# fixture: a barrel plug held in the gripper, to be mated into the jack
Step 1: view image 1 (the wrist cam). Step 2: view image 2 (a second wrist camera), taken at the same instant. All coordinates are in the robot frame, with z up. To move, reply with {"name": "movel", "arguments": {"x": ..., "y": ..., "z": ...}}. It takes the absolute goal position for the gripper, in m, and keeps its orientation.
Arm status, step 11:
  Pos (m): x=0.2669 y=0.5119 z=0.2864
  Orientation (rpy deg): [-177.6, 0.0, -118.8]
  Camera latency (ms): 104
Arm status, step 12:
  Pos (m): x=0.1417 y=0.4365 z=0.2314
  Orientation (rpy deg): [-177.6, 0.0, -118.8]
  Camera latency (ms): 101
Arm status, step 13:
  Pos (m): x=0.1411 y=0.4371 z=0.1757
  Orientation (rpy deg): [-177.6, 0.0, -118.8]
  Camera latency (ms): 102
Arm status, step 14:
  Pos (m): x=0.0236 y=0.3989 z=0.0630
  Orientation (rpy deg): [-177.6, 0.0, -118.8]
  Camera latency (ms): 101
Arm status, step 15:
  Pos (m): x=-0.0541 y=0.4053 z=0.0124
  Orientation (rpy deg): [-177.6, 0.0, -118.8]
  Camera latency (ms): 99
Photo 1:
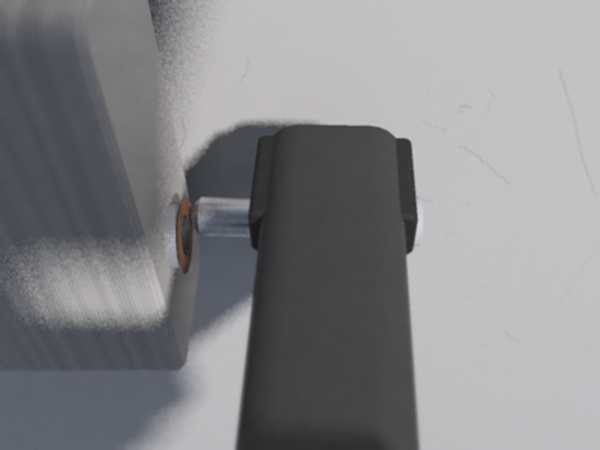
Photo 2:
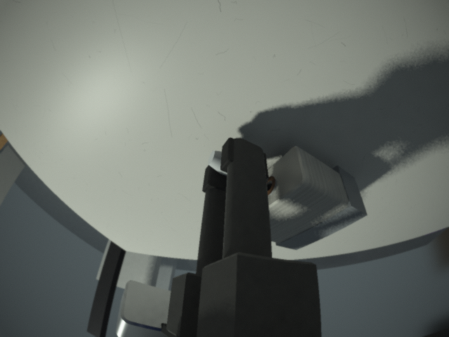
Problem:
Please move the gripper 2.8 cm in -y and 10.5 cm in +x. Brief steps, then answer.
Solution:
Now at x=-0.0541 y=0.4053 z=0.0124
Move by x=0.1050 y=-0.0280 z=0.0000
x: -0.0541 + 0.1050 = 0.0509
y: 0.4053 - 0.0280 = 0.3773
z: 0.0124 + 0.0000 = 0.0124
Answer: {"name": "movel", "arguments": {"x": 0.0509, "y": 0.3773, "z": 0.0124}}
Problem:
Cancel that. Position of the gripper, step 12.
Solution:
x=0.1417 y=0.4365 z=0.2314
